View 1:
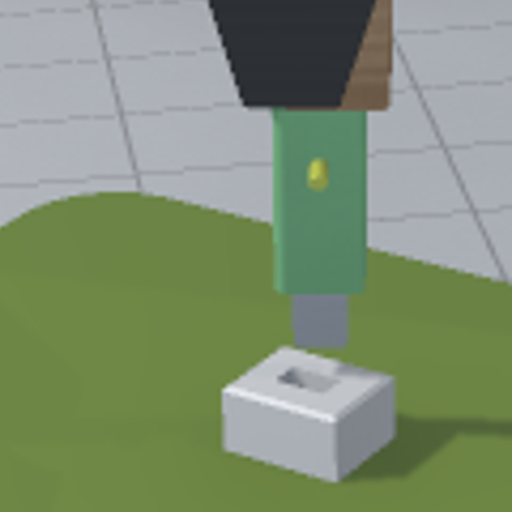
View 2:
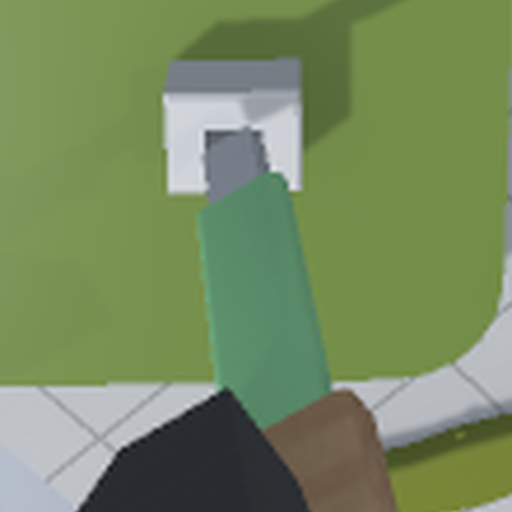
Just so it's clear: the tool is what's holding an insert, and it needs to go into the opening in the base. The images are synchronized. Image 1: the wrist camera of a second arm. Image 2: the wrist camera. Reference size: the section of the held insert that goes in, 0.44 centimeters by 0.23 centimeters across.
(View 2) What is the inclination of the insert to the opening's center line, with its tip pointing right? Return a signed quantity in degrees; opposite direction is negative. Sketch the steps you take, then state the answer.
Tip at (233, 145)
20 mm back along its center line: (269, 367)
If it were straight, that would be at (220, 319)
The difference has a component of 53.6 px right
At about 16.09 px/mm, that's 53.6 / 16.09 = 3.3 mm
Its rear end leans asin(3.3 / 20) = 9° that way, so its tip points left
Answer: -9
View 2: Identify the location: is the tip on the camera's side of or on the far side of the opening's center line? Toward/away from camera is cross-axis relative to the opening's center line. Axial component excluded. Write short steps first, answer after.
View 2: tip at (233, 145), opening at (233, 145)
View 1: tip at (320, 339), opening at (308, 380)
Let g be the gap along the axis, d the offset away from view 2's camera, and s the offset to the right in view 2
s ≈ -0.1 mm
In view 2 it looks 0.0 mm out along the axis: 0.52 g + 0.86 d = 0.0
In view 1 it looks 3.4 mm out along the axis: 0.89 g - 0.36 d - 0.29 s = 3.4
Solving: g = 3.0 mm, d = -1.8 mm
Answer: camera's side
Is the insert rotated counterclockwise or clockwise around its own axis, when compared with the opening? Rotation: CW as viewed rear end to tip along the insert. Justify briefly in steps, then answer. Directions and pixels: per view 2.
Across its tip, its midline runs from (212, 157) to (253, 133)
Matched to the opening, that would run from (208, 147) to (257, 142)
So it's rolled about 31° counterclockwise
Answer: counterclockwise
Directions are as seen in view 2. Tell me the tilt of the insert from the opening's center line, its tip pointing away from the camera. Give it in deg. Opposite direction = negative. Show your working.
If it were straight, the insert would be seen about 31° from end-on
It's seen about 43° from end-on
Its rear end leans 43 - 31 = 12° away from the camera, so its tip points towards the camera
Answer: -12
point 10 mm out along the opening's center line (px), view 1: (305, 271)
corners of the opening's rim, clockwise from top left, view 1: (274, 380), (292, 367), (341, 380), (323, 394)
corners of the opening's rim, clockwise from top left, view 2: (203, 130), (262, 129), (263, 159), (204, 160)
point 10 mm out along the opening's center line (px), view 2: (228, 218)
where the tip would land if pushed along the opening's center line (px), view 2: (234, 125)
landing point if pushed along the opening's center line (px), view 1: (321, 372)
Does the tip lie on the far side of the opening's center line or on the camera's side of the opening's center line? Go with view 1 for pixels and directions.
far side
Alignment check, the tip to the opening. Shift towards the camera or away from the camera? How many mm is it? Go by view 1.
towards, 1.4 mm
